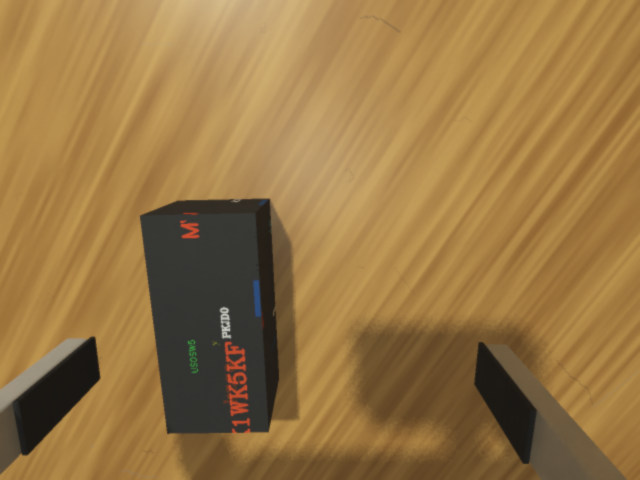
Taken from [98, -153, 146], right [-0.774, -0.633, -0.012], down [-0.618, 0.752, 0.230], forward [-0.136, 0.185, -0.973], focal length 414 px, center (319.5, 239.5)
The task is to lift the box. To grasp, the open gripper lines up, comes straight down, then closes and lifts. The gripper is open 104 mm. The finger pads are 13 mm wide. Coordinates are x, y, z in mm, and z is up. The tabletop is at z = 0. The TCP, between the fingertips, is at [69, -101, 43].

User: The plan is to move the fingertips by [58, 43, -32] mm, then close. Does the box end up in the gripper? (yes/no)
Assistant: no
